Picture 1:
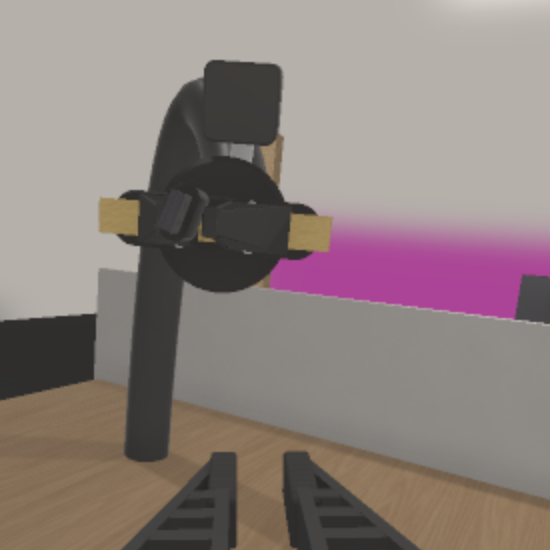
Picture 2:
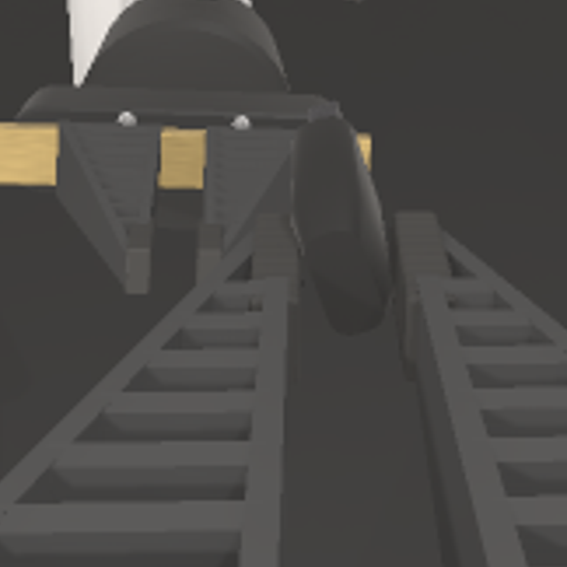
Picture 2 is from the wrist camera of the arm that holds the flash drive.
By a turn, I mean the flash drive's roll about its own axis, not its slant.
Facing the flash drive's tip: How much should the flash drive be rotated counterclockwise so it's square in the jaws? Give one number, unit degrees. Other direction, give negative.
+18.2
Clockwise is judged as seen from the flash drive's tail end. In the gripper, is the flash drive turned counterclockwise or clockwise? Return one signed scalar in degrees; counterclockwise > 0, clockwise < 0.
+18.2
